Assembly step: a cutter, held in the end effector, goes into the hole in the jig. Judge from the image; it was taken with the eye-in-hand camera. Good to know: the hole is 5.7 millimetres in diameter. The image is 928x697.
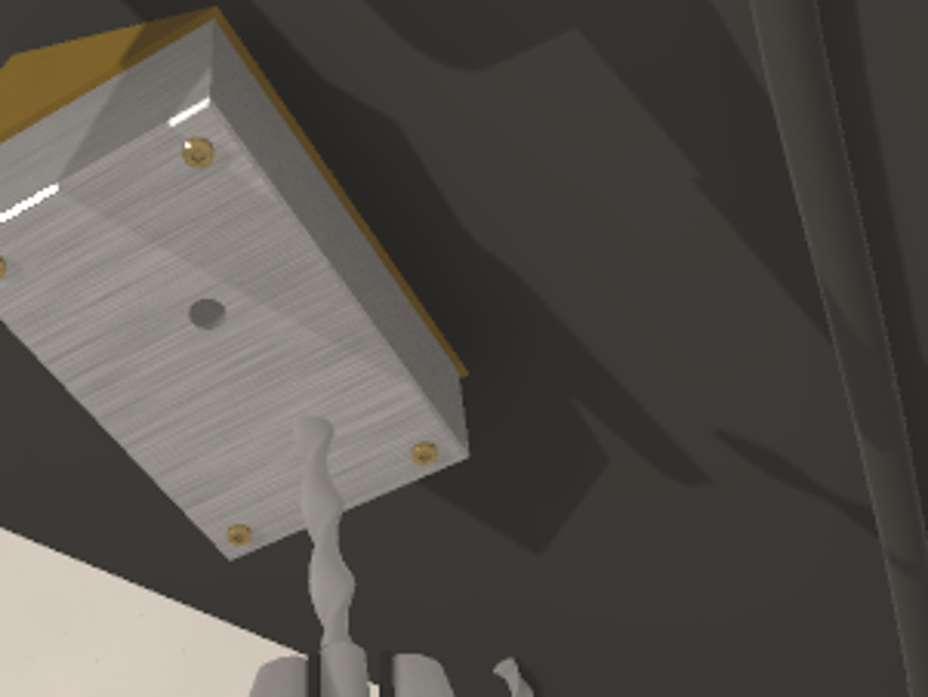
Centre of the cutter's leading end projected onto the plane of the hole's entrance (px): (309, 288)
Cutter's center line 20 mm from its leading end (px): (326, 531)
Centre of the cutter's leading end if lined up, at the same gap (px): (201, 449)
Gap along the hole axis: 2.91 cm
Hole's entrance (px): (207, 314)
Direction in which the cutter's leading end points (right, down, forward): [-0.08, -0.71, 0.70]
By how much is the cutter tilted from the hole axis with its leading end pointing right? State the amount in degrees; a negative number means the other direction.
-3.2
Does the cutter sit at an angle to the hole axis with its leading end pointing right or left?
Left
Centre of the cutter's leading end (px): (313, 423)
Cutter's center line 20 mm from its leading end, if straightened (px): (316, 532)
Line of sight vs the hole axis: 37.8°
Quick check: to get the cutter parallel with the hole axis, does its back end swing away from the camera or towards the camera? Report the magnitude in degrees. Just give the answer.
0.8° away
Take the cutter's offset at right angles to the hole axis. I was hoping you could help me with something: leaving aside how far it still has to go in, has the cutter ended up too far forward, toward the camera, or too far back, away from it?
forward
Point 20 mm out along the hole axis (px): (203, 404)
